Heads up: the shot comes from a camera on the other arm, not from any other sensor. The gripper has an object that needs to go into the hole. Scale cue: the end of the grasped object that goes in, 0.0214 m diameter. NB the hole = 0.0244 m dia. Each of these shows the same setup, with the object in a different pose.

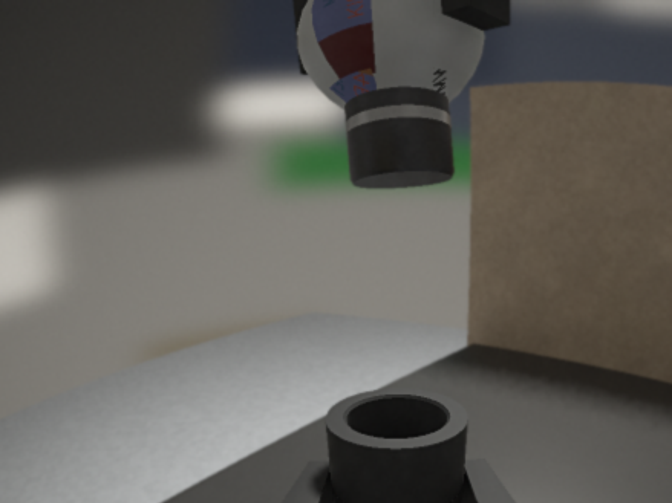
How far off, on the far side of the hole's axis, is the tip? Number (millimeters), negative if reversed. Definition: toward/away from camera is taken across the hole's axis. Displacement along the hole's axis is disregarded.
-2

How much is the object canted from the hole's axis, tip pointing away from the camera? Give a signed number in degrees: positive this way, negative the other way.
-4

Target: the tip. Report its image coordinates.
(402, 180)

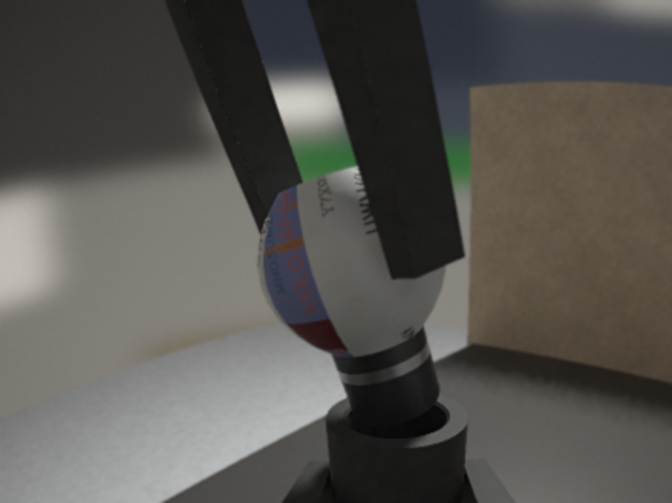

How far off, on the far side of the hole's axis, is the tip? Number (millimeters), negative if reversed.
0

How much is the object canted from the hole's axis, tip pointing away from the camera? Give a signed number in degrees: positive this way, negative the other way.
5

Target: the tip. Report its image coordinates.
(397, 402)

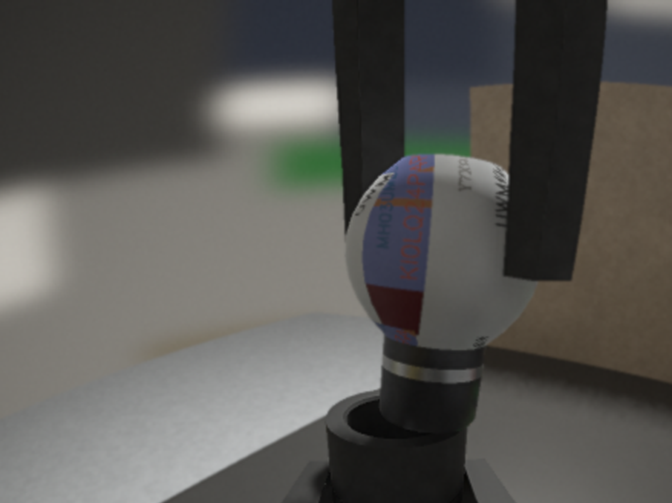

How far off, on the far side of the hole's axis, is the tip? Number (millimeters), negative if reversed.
-8

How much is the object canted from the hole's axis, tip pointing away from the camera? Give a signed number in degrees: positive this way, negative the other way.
-2

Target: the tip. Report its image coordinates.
(427, 413)

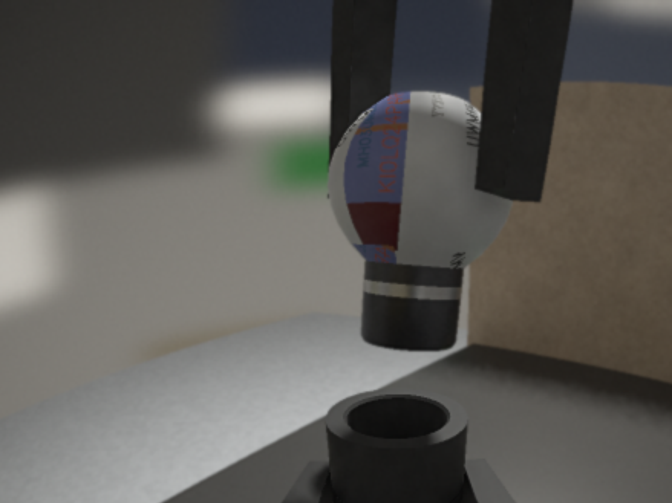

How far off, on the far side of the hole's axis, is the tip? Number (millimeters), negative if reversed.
-1

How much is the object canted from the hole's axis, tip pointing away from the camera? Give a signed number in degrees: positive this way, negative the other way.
-3

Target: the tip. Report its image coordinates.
(408, 341)

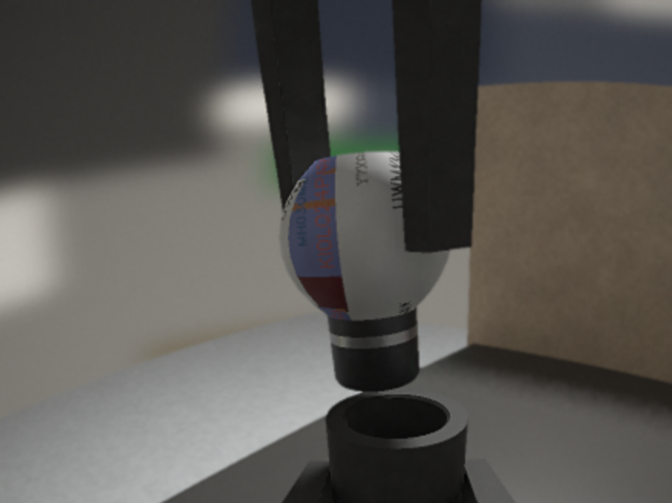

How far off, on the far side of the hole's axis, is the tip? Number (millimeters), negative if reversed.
8

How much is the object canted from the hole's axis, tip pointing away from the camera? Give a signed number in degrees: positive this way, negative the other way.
3

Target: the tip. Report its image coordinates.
(377, 375)

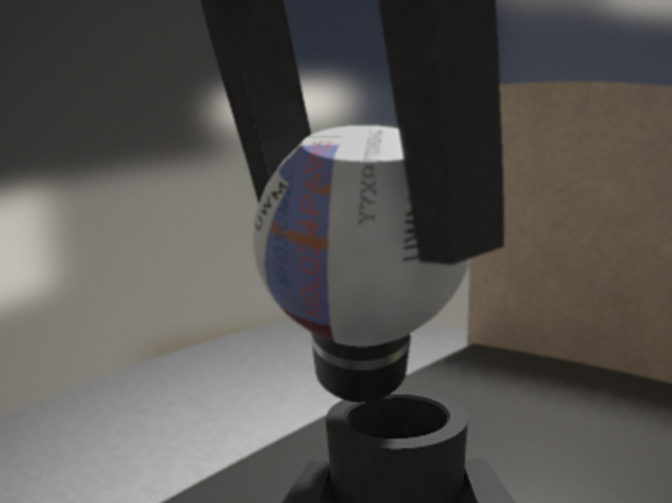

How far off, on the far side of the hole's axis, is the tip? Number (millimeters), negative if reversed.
1

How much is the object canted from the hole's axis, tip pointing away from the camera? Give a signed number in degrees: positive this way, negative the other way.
28

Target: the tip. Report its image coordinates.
(360, 368)
